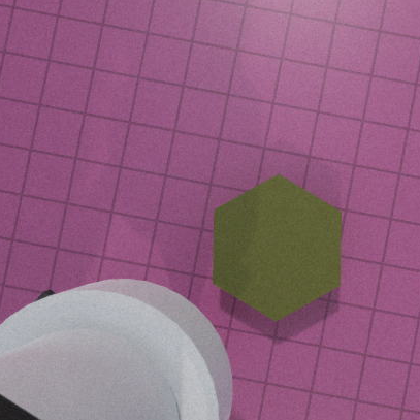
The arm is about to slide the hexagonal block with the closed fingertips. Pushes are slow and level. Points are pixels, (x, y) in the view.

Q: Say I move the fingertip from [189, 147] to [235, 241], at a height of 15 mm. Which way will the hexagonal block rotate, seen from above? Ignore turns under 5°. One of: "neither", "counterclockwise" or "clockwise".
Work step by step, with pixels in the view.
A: In the view, it goes mostly down.
The center of mass is at [278, 246].
The push's line passes left of the center of mass.
Pushing down, left of the center of mass, turns it counterclockwise.
Answer: counterclockwise
